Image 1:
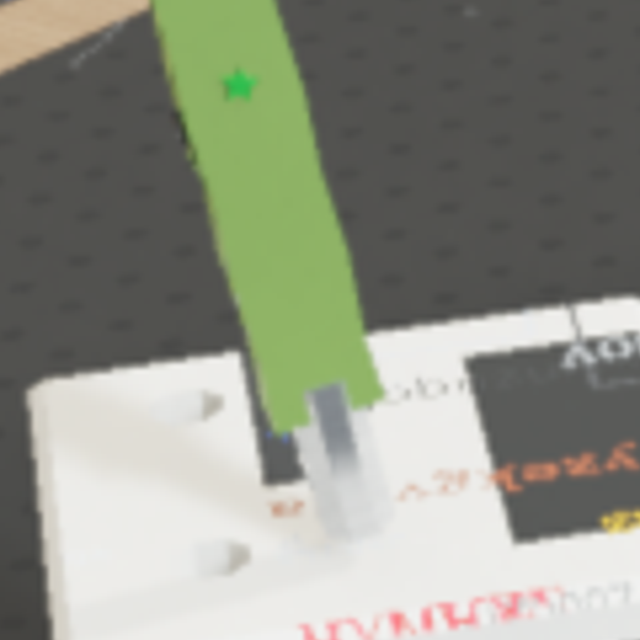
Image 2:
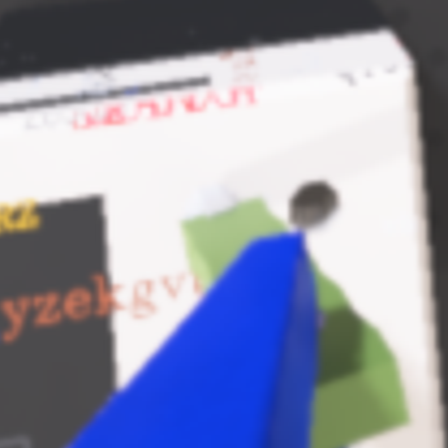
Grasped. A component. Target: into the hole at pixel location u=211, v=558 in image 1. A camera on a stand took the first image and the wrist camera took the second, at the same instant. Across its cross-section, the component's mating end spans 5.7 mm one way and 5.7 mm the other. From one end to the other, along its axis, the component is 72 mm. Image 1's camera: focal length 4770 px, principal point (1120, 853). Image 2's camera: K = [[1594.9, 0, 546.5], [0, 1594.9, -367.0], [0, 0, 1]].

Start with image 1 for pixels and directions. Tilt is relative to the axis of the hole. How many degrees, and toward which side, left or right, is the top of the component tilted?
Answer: 6 degrees, left

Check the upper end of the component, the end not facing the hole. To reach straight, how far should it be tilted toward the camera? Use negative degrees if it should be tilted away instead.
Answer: -5°

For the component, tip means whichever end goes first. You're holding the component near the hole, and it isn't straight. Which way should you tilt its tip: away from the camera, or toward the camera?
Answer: toward

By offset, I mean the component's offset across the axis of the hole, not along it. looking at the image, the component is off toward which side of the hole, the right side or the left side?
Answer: the right side
